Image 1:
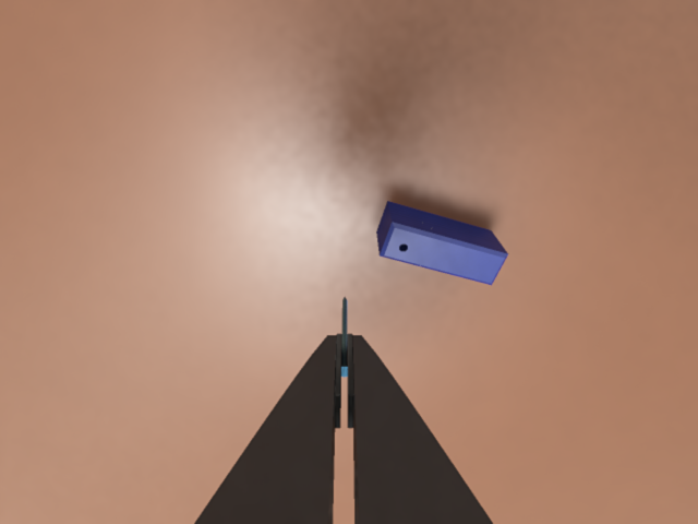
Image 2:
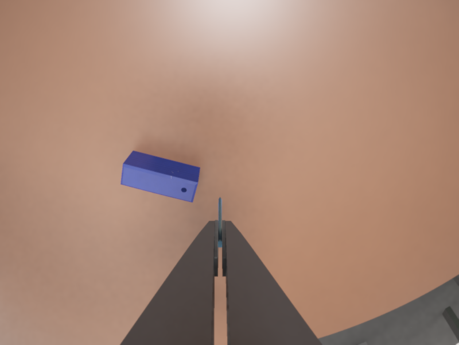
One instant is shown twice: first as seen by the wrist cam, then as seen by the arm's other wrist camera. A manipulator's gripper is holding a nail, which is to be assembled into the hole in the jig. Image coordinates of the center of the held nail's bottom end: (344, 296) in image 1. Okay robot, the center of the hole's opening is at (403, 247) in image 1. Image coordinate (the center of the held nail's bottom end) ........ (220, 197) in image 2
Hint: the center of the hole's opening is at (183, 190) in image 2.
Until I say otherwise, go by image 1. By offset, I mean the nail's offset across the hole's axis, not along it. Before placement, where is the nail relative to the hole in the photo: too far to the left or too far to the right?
It's too far to the left.
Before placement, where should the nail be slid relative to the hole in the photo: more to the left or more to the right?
It should be slid more to the right.
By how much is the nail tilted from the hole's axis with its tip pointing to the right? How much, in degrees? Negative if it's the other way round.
-1
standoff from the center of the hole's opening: 25 mm
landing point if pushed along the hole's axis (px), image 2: (219, 178)
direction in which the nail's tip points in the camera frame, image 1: [-0.03, -0.46, 0.89]
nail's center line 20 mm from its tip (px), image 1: (344, 327)
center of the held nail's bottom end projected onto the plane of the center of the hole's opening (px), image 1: (345, 265)
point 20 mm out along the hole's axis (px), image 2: (180, 205)
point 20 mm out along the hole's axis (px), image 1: (409, 271)
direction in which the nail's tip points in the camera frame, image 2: [-0.03, -0.46, 0.89]
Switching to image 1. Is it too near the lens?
No
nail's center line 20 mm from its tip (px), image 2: (220, 216)
